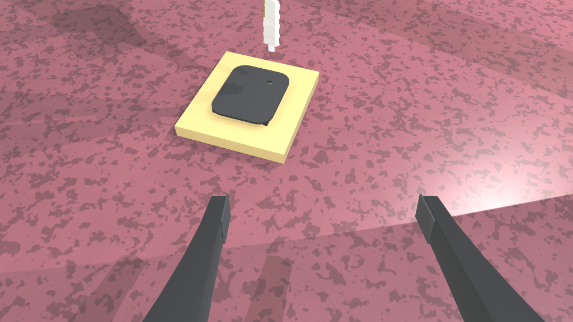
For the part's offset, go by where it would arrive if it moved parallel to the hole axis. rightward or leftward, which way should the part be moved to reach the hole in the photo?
leftward
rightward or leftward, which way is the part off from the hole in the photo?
rightward
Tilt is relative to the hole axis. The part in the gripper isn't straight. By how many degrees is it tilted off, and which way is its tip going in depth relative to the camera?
17°, tip toward the camera
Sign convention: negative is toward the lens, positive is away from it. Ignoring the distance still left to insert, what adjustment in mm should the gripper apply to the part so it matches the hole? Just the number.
-3
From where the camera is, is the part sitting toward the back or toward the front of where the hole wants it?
back
